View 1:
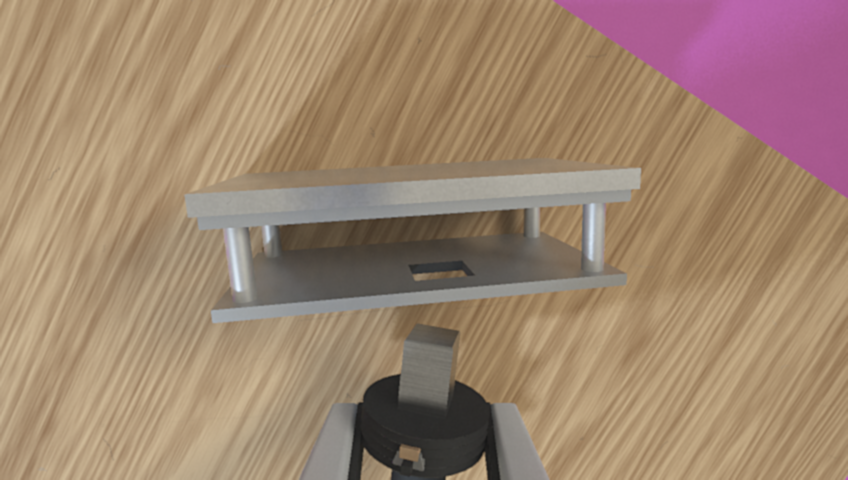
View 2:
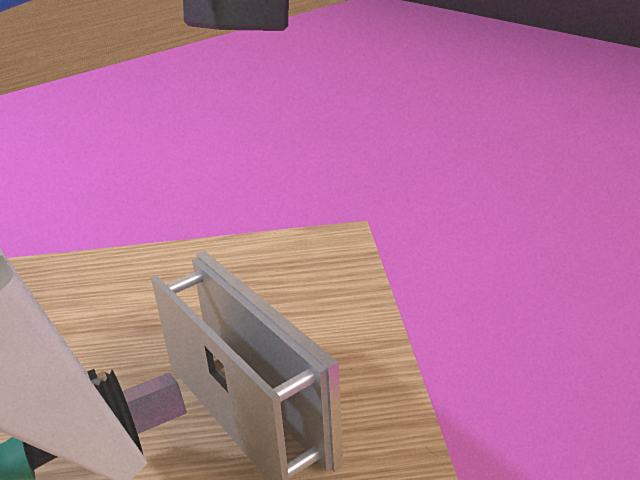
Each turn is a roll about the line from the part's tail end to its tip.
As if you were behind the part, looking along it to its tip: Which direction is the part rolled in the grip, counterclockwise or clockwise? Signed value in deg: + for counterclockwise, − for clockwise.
+13

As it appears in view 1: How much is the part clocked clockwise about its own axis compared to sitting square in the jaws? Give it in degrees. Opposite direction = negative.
+13

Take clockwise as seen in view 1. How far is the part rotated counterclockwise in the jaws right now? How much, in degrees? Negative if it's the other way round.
-13
